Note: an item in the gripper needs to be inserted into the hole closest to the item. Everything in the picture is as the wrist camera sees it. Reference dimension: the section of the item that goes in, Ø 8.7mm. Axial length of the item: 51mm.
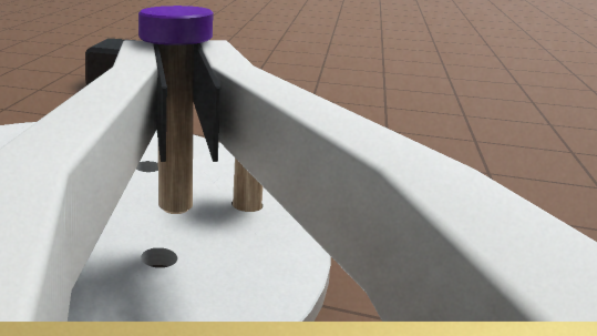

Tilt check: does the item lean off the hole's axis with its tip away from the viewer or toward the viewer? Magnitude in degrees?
toward, 1°

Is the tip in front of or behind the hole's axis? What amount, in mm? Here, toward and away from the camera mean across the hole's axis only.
behind, 1.8 mm

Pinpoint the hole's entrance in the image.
(159, 257)

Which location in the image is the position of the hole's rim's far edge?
(159, 247)

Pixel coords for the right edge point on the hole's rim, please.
(177, 258)

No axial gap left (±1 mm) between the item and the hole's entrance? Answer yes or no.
no

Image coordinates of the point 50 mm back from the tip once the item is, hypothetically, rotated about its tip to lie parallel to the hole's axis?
(179, 14)

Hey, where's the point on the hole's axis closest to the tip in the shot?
(159, 211)

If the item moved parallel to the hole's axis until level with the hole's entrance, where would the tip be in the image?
(174, 254)

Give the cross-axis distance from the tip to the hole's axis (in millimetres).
4.3 mm
